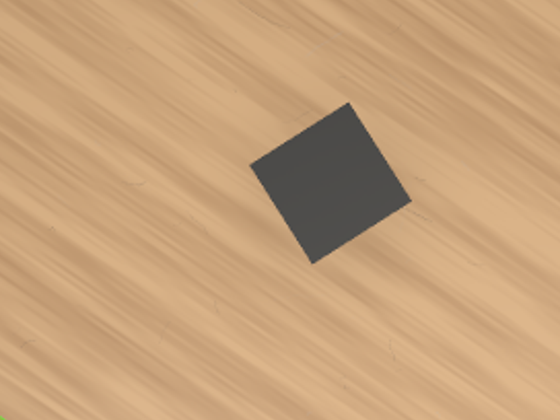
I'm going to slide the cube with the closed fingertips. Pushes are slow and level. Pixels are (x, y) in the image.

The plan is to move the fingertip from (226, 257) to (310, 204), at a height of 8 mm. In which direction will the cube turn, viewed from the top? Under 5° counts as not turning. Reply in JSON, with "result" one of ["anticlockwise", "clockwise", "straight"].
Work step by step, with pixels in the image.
In the image, it goes mostly right.
The center of mass is at (332, 186).
The push's line passes through the center of mass.
Pushing right, through the center of mass, slides it with almost no turn.
Answer: {"result": "straight"}
